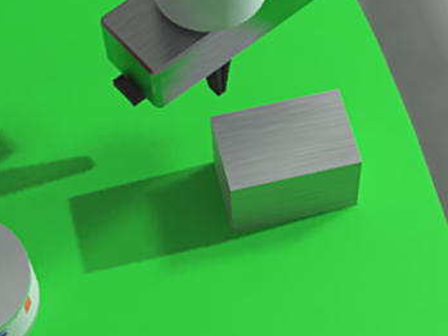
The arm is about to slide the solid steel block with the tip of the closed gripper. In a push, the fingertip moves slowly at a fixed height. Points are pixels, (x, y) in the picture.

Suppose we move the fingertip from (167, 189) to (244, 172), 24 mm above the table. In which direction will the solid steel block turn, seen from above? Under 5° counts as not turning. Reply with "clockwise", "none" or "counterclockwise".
none

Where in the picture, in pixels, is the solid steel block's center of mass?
(285, 161)

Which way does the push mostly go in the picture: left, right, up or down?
right
